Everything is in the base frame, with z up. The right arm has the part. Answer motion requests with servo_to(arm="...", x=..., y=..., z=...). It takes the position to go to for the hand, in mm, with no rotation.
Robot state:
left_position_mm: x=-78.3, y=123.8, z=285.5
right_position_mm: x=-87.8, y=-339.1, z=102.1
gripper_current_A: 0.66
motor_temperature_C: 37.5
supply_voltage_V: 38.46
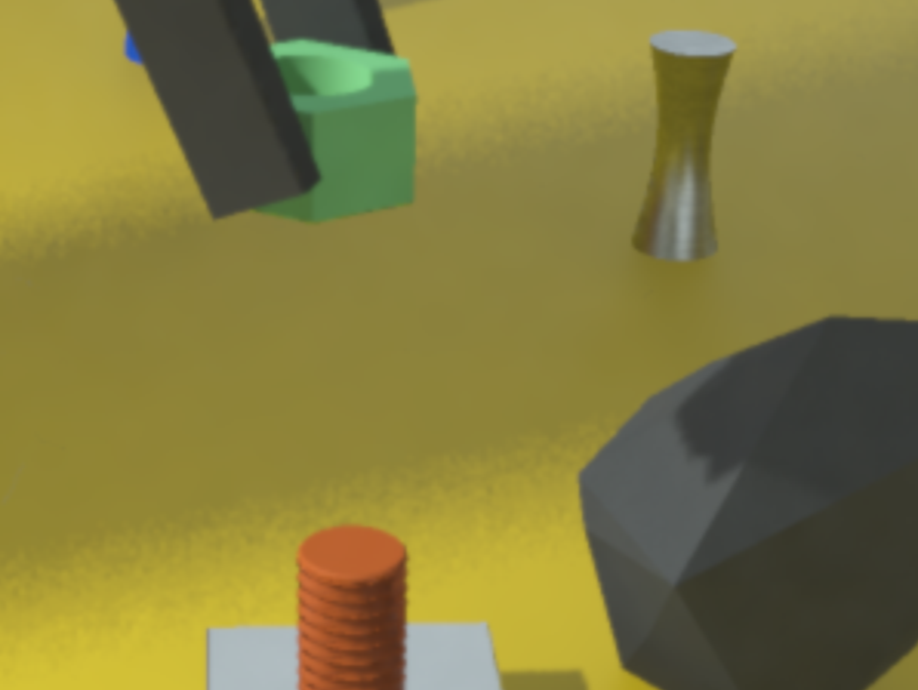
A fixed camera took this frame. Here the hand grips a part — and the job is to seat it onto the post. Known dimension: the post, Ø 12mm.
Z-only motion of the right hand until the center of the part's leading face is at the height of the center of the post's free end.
servo_to(arm="right", x=-87.8, y=-339.1, z=62.0)
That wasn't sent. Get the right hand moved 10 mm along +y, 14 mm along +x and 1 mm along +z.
servo_to(arm="right", x=-73.8, y=-329.1, z=103.1)
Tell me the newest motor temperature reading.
37.5 C
